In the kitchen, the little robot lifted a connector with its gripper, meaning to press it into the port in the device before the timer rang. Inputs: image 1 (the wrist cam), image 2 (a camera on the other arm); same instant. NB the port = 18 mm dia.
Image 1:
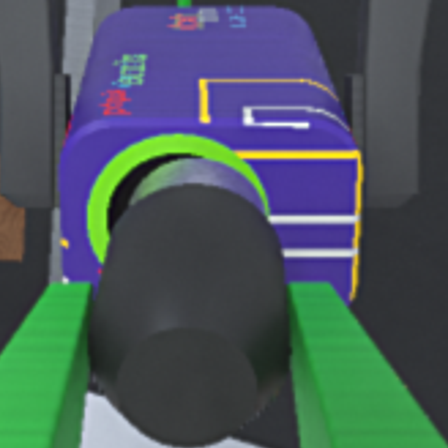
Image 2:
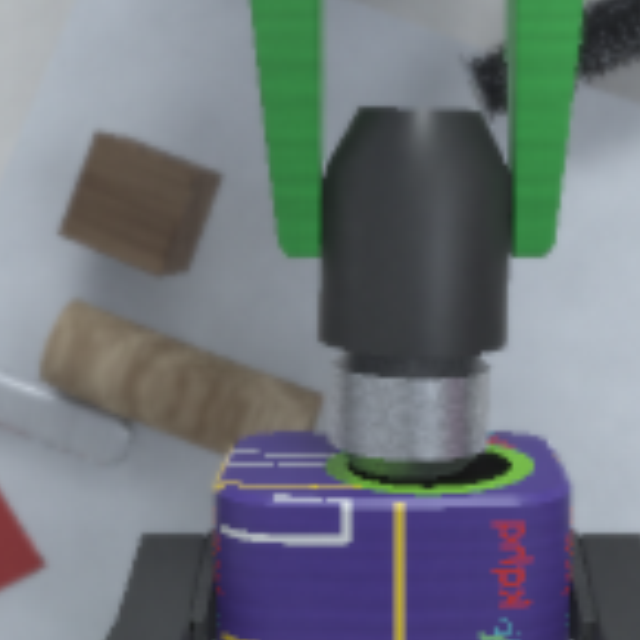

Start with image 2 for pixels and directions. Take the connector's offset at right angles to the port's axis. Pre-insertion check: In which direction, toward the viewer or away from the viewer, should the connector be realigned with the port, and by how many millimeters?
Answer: Away from the viewer, 1 mm
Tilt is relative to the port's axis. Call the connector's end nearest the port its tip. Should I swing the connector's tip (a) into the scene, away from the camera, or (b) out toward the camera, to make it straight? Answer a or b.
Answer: a
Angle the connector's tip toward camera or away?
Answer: away
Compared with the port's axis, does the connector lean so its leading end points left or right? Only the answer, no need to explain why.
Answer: Left
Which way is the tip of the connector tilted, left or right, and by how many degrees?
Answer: Left, 2 degrees
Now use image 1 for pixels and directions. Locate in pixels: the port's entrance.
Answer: [178, 220]
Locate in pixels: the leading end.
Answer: [197, 214]
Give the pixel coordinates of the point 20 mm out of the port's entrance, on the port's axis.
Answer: [177, 292]
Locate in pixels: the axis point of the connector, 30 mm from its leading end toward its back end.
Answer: [189, 337]
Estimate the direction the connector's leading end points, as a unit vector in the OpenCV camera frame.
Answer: [0.03, -0.35, 0.94]
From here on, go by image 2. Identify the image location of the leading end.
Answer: [407, 464]
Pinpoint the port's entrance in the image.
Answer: [429, 465]
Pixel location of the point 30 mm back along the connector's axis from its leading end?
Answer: [417, 197]
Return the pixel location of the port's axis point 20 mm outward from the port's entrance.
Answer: [429, 291]
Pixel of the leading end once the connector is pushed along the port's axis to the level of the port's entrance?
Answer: [407, 468]
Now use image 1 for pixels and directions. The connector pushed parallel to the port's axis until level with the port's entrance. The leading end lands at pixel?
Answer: [197, 213]
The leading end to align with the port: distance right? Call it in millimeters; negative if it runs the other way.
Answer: -2
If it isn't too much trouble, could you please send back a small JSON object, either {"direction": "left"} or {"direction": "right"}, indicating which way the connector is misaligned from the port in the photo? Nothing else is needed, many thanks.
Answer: {"direction": "right"}
